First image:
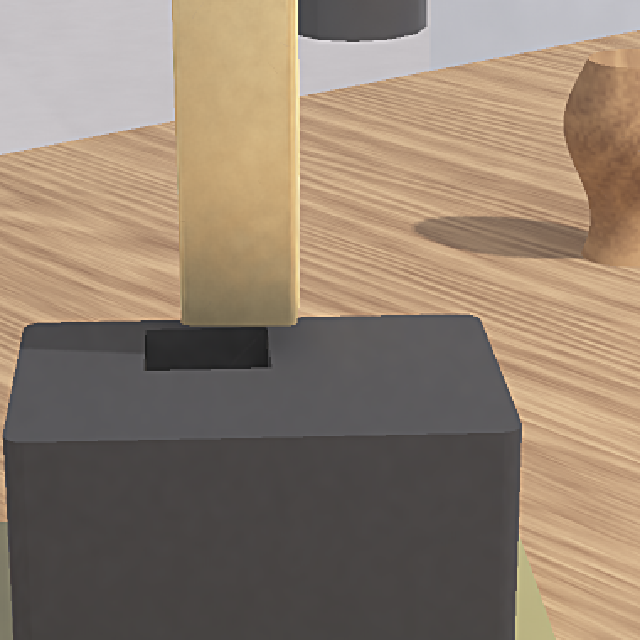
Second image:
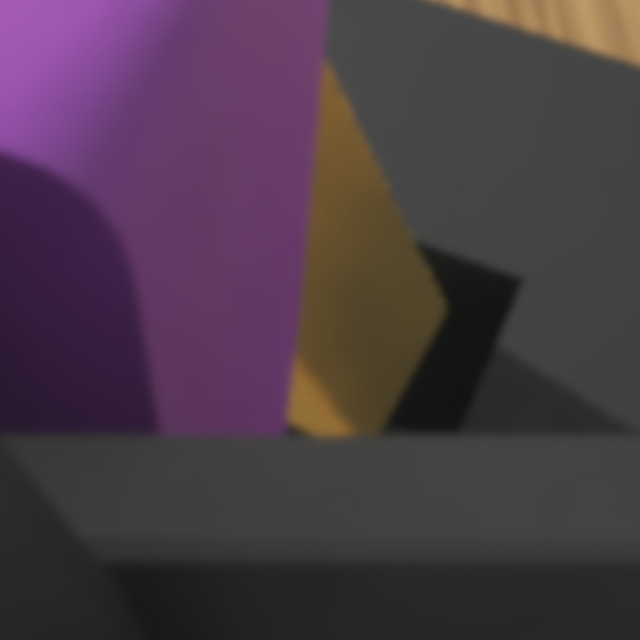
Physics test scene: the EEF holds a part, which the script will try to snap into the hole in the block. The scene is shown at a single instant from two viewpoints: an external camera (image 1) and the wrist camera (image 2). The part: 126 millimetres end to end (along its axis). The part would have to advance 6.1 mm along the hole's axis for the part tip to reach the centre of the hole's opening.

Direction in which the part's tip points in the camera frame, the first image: [0.03, 0.92, 0.40]
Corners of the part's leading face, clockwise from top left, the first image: (188, 285), (300, 285), (297, 325), (180, 325)

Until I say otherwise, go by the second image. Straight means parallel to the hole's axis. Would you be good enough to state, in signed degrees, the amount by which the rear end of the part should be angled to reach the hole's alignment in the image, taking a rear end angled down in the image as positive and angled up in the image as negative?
+2°

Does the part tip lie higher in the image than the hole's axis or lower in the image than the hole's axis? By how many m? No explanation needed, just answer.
0.003 m lower

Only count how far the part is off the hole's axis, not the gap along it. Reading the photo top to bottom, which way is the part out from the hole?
Toward the bottom
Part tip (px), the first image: (241, 305)
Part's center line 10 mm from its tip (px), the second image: (322, 321)
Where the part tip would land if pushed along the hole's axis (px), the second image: (350, 358)
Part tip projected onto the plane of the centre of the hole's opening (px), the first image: (241, 337)
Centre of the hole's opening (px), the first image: (207, 348)
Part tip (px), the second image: (339, 346)

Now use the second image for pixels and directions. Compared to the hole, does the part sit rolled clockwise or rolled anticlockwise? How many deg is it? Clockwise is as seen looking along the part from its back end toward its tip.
5 degrees clockwise
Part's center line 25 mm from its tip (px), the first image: (239, 167)
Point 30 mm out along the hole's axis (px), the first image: (204, 180)

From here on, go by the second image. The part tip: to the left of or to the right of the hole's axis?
Left
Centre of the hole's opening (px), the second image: (413, 333)

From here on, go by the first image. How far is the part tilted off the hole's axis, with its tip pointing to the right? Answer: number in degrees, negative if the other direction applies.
0
